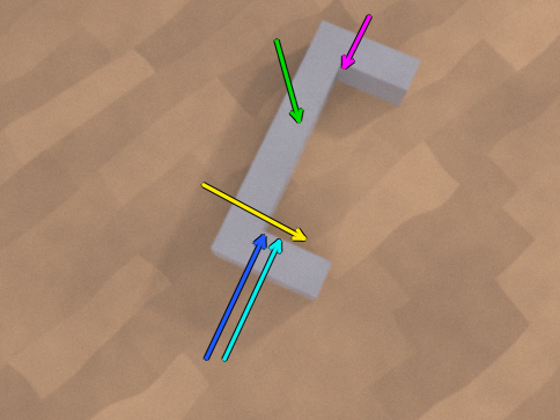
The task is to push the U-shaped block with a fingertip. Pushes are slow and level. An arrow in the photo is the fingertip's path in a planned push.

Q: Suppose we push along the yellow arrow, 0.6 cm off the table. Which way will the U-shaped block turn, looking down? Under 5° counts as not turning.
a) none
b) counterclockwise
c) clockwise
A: b
